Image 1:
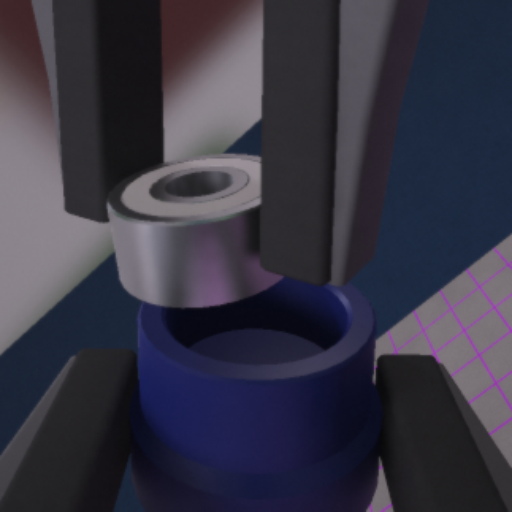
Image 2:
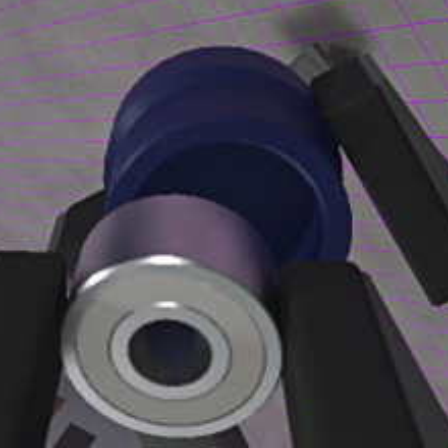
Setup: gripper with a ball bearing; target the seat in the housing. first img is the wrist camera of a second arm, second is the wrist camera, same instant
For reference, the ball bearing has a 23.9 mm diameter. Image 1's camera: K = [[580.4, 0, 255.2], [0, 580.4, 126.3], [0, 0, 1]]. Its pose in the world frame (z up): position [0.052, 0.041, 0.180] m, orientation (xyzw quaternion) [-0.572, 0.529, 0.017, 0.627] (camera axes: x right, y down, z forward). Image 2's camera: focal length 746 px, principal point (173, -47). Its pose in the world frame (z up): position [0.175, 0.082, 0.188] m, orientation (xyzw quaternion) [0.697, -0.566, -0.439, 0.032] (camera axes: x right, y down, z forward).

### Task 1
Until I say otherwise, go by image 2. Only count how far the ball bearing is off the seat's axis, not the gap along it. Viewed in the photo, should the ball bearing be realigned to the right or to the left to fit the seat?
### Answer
Right
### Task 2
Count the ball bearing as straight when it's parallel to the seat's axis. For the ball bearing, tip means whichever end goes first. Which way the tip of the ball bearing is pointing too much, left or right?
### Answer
It points too much to the right.
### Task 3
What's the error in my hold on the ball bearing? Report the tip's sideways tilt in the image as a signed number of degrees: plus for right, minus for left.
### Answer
4°
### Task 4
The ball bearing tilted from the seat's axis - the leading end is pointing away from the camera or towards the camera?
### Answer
Towards
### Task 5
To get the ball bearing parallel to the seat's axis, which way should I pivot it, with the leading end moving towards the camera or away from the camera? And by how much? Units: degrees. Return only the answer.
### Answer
Away, 6 degrees
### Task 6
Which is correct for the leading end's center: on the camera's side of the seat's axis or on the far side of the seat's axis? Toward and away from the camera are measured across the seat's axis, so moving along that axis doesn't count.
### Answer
Far side
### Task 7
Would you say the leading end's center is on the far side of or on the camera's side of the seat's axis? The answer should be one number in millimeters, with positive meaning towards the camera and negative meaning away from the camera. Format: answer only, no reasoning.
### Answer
-2.0
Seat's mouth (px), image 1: (257, 307)
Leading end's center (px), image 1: (209, 256)
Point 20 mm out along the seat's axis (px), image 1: (259, 164)
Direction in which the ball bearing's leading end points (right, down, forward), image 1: [0.10, 0.96, 0.27]
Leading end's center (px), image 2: (177, 280)
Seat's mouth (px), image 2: (227, 232)
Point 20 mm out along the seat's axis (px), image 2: (237, 346)
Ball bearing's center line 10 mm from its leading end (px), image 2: (170, 348)
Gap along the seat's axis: 6.6 mm
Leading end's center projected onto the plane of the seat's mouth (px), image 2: (178, 247)
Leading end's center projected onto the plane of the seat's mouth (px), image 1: (209, 301)
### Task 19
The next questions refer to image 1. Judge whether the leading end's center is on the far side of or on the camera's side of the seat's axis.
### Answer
Far side
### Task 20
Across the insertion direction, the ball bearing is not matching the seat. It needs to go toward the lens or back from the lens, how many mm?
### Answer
Toward the lens, 1.5 mm.
